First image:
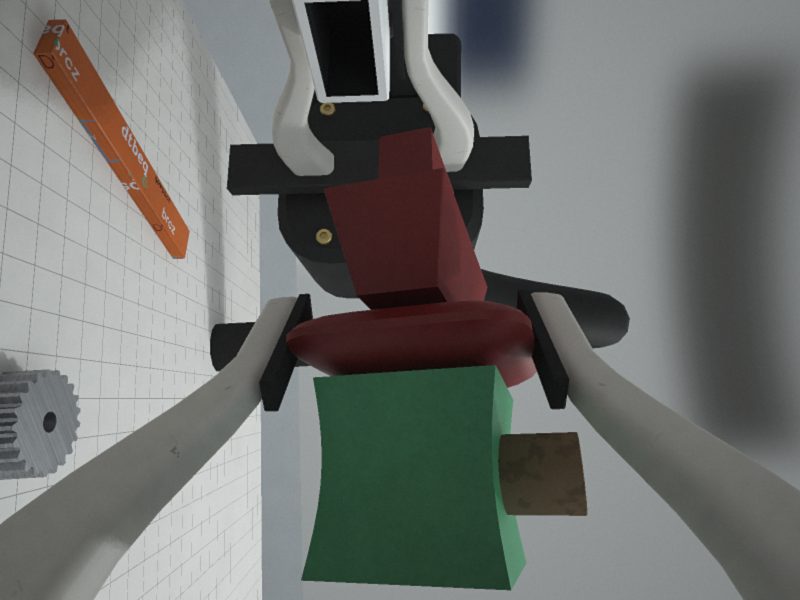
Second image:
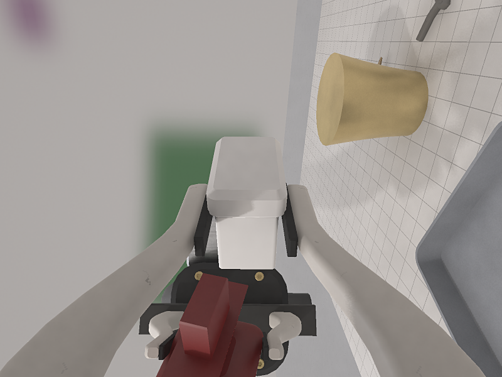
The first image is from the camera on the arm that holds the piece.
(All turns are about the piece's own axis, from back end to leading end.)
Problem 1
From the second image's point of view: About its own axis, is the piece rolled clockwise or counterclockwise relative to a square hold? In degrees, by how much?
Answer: 14 degrees clockwise
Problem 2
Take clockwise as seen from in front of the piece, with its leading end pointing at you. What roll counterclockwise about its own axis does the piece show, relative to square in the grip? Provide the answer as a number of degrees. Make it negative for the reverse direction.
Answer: -14
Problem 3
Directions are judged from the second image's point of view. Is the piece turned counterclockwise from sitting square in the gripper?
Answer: No
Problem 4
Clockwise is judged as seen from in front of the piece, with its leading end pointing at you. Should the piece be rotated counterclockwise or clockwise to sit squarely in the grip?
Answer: Counterclockwise
